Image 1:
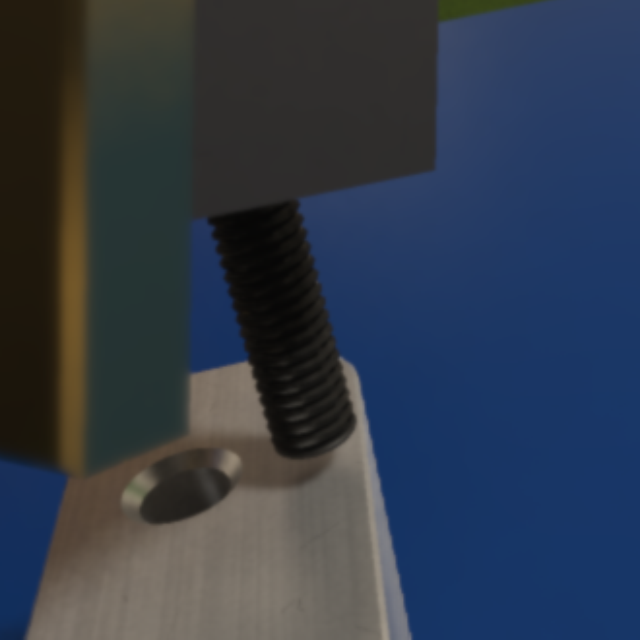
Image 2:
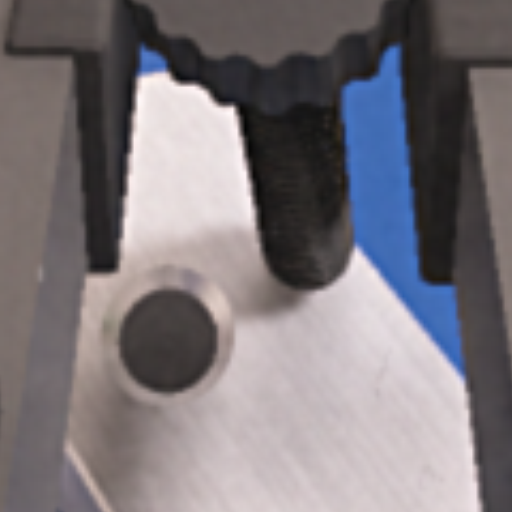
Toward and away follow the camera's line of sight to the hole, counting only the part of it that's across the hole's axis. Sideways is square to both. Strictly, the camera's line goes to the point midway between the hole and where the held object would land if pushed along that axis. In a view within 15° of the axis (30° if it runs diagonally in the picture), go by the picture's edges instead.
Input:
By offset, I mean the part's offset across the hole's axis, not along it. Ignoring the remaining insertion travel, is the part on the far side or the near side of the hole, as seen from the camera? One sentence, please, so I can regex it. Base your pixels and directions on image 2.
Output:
It is on the far side.
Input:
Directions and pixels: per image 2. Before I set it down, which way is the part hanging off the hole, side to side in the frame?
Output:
Right
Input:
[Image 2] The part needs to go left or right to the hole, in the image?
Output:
Left
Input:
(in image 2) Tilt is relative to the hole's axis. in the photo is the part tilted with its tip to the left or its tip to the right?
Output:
right
